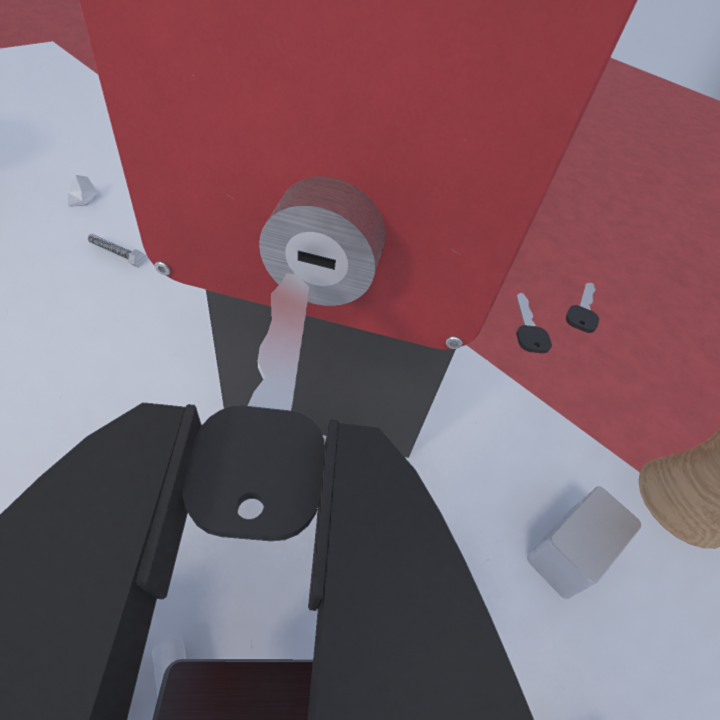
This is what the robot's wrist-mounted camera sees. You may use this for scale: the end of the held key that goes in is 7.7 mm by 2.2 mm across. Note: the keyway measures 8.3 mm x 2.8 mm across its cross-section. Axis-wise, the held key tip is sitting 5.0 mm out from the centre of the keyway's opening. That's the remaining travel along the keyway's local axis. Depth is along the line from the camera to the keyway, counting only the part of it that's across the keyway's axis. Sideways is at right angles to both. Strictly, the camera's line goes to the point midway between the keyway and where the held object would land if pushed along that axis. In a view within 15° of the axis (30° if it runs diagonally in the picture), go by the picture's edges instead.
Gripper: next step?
Swing the held key's back end 12° left and 3° towards the camera, pivoting on its tip. Shift the held key 3.0 mm right and 3.0 mm towards the camera. Then push it straight in.
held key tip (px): [292, 277]
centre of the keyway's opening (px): [316, 260]
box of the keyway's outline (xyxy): [297, 249, 336, 270]
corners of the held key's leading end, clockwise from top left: [286, 273], [297, 274], [297, 281], [286, 280]
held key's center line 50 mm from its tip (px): [248, 520]
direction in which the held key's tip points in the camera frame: [0.05, -0.83, 0.56]
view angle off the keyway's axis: 40°
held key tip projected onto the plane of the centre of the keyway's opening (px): [299, 263]
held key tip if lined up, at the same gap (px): [309, 274]
